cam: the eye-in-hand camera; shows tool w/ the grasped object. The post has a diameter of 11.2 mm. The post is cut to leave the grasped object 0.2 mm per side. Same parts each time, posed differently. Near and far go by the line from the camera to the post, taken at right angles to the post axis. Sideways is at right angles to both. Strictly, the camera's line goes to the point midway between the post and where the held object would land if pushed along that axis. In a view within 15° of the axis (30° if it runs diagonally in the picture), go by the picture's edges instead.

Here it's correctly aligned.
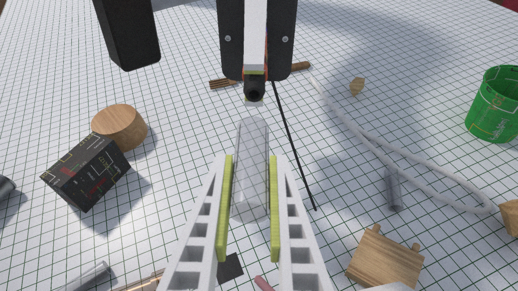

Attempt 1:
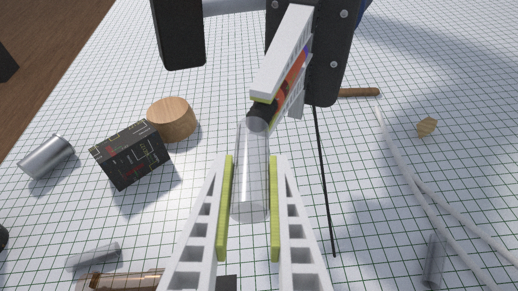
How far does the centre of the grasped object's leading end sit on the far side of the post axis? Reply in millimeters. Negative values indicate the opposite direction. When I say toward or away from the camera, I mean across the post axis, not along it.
0.0
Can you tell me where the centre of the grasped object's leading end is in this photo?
[252, 128]
